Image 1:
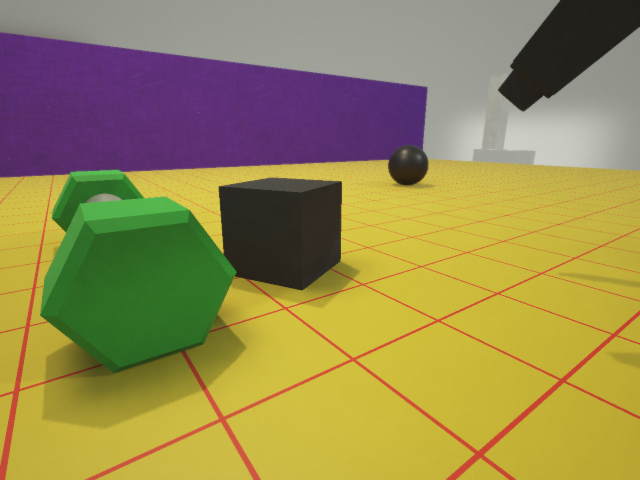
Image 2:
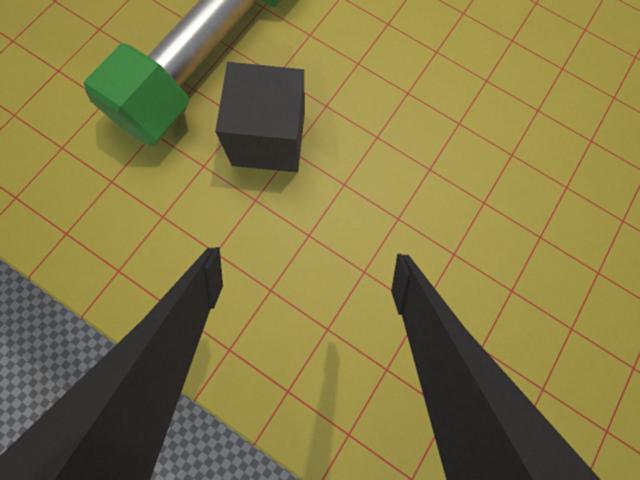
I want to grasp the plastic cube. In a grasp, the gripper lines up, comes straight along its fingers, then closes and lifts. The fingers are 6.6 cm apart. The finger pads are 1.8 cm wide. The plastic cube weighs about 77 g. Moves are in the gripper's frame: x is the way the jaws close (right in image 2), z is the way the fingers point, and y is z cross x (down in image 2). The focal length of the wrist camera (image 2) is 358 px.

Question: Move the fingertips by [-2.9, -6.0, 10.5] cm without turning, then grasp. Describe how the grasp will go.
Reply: It's held firmly, and lifts cleanly.
